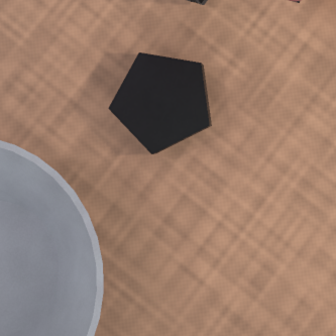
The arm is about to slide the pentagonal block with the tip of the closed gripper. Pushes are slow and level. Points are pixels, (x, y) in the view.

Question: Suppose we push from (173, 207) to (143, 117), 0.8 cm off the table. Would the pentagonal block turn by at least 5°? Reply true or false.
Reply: true
